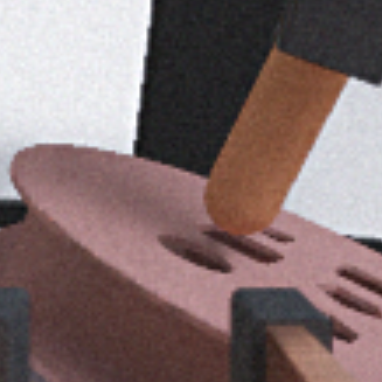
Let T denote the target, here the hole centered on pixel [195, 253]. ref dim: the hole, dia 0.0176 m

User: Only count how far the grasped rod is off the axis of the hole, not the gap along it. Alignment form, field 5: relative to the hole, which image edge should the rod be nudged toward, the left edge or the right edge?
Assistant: Left edge
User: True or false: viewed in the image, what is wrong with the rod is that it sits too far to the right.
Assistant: True
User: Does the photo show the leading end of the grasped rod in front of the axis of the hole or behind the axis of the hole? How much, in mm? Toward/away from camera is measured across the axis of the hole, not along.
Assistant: Can't tell exactly from this view: somewhere between 3.0 mm behind and 16.0 mm behind. A closer look or another angle would help.
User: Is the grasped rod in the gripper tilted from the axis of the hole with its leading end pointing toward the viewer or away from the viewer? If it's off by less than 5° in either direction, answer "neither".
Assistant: neither
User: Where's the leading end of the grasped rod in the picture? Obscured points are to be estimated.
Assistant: (225, 229)
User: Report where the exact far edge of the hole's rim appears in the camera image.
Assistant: (199, 244)
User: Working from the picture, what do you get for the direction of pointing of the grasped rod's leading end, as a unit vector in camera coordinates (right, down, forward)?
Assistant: [-0.41, 0.87, 0.27]
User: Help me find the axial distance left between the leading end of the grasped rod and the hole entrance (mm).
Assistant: 4.7 mm
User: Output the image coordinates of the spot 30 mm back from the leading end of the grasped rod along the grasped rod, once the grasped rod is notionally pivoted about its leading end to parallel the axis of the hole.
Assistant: (280, 105)
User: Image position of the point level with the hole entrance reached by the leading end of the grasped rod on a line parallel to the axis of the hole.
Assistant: (217, 248)
